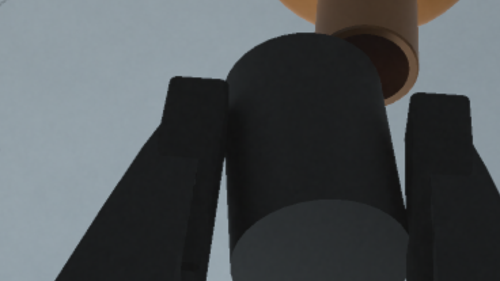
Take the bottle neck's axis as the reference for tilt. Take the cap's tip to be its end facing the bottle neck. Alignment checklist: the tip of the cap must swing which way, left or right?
right

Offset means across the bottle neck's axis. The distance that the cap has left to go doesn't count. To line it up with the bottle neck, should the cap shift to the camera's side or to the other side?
the camera's side

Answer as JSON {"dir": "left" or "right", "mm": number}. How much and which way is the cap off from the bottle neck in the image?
{"dir": "left", "mm": 7}
